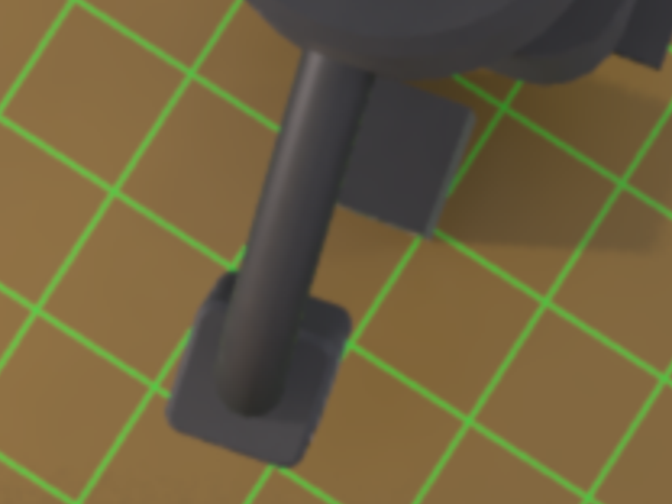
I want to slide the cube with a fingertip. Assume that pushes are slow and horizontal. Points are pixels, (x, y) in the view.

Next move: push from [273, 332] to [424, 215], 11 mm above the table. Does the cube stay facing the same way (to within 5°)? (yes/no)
no
